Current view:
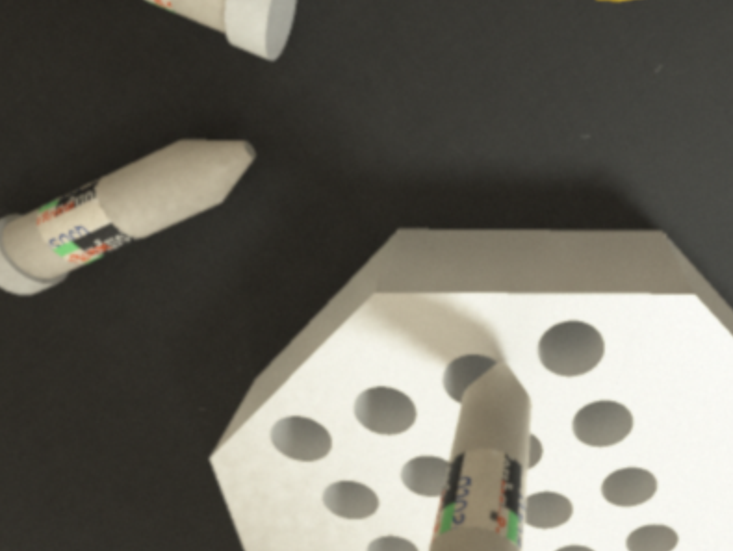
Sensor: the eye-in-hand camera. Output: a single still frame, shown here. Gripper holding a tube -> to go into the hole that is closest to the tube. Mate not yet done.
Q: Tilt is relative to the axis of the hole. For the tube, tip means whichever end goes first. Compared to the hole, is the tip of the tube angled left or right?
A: Right.
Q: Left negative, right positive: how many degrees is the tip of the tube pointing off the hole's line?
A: 3.8°
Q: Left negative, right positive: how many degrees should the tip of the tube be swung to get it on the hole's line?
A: -3.8°
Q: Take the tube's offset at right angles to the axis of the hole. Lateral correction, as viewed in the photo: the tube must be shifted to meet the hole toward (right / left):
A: Left
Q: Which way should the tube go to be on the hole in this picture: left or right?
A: left
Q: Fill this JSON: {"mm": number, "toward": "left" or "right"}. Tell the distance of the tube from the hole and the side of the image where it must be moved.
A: {"mm": 8, "toward": "left"}
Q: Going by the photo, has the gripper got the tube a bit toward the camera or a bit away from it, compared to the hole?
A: A bit toward the camera, 7 mm.
